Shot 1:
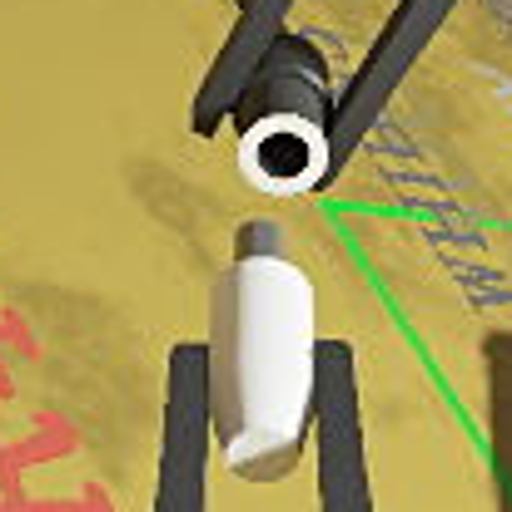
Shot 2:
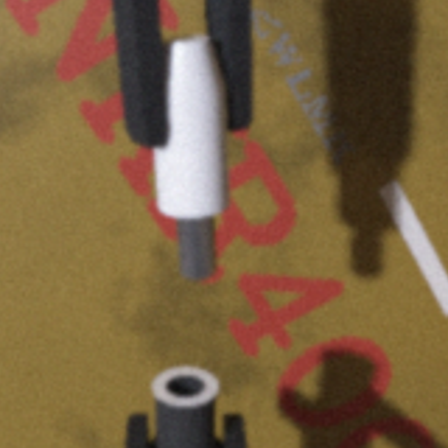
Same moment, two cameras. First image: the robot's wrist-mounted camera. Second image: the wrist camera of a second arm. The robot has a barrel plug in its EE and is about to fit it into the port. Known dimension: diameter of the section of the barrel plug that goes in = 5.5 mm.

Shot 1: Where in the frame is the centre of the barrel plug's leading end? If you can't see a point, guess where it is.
[259, 236]

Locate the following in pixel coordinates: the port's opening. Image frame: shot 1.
[283, 155]

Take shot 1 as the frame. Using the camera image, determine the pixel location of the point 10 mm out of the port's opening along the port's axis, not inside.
[284, 194]

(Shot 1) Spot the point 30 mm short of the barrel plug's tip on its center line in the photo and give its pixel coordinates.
[262, 422]

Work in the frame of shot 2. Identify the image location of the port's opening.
[185, 386]

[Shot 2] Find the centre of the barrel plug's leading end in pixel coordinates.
[198, 275]

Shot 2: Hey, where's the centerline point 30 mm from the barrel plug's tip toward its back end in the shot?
[186, 72]

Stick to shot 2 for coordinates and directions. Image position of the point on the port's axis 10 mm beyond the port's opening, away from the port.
[185, 331]

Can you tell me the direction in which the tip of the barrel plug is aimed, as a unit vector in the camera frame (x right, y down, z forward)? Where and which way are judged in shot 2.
[0.06, 0.86, 0.50]

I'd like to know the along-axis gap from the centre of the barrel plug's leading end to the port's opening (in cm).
1.82 cm

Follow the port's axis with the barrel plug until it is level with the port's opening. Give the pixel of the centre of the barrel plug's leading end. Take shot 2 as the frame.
[198, 378]

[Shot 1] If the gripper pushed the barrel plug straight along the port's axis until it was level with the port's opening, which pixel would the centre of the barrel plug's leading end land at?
[258, 162]

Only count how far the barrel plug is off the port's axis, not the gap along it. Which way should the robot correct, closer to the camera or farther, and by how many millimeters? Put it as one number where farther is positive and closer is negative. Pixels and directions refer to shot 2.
-2.1 mm

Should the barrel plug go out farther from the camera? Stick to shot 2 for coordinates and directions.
No

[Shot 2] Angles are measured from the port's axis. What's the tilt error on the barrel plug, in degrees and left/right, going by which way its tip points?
3.1° right

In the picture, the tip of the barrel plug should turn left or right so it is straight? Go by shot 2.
left

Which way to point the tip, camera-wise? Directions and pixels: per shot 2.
Away from the camera.

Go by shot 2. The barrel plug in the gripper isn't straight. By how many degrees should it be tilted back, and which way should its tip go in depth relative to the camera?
5.1°, tip away from the camera
